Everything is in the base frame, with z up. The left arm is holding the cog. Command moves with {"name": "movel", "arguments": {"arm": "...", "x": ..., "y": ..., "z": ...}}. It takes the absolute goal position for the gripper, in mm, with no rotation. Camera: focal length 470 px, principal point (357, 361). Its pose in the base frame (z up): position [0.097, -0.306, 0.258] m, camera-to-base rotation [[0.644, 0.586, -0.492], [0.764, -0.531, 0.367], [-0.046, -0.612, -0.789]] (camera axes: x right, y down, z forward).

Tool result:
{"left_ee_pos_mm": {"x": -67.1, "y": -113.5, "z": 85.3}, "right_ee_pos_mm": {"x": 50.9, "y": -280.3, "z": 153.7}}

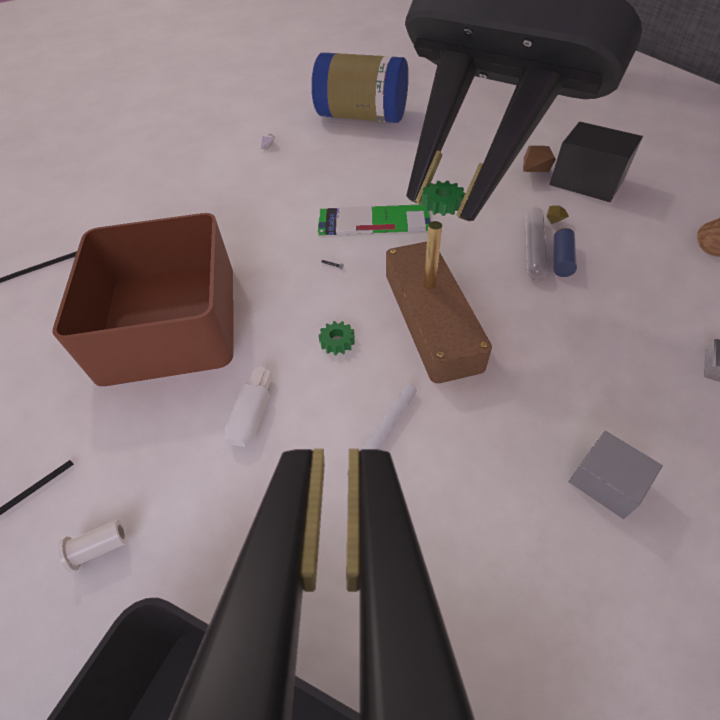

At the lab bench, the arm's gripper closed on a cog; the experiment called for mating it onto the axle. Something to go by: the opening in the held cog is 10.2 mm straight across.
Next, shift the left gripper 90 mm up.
{"name": "movel", "arguments": {"arm": "left", "x": -67.1, "y": -113.5, "z": 175.3}}
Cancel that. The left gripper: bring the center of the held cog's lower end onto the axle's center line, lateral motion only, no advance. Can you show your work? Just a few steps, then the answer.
Now at {"x": -67.1, "y": -113.5, "z": 85.3}
Move by {"x": 1.3, "y": -6.1, "z": 0.0}
x: -67.1 + 1.3 = -65.8
y: -113.5 - 6.1 = -119.6
z: 85.3 + 0.0 = 85.3
Answer: {"name": "movel", "arguments": {"arm": "left", "x": -65.8, "y": -119.6, "z": 85.3}}
